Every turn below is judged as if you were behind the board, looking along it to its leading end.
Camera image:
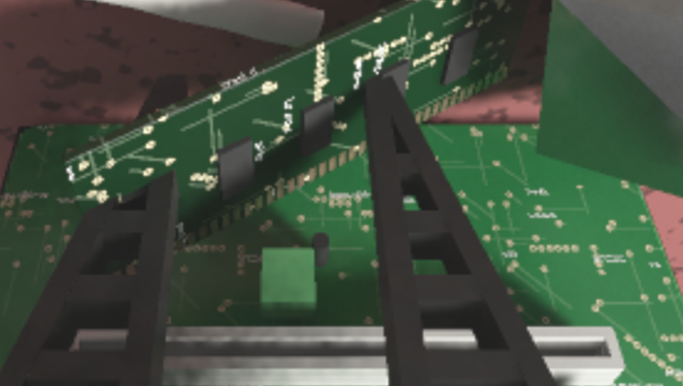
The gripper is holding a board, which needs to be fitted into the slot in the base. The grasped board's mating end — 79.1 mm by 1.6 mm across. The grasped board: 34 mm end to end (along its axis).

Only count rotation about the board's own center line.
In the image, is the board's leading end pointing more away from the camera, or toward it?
away
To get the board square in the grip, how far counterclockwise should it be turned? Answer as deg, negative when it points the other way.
-31
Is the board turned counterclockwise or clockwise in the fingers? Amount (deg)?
counterclockwise, 31 degrees
